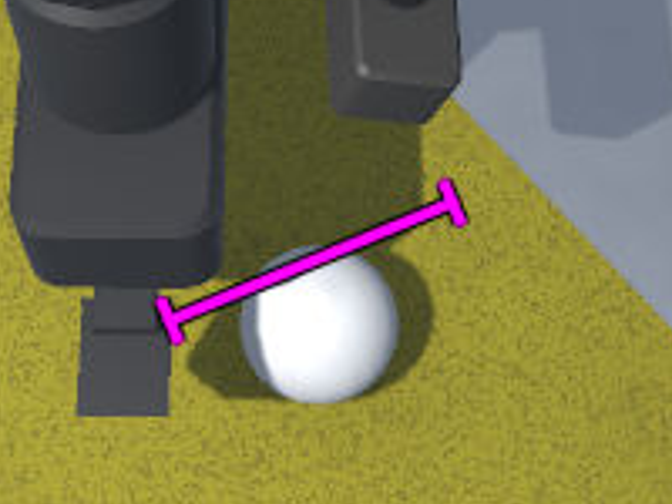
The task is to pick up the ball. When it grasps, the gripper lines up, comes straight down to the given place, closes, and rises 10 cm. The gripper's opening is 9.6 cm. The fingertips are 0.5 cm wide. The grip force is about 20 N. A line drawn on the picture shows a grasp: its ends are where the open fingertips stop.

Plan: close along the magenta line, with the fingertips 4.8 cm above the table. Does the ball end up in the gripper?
No.
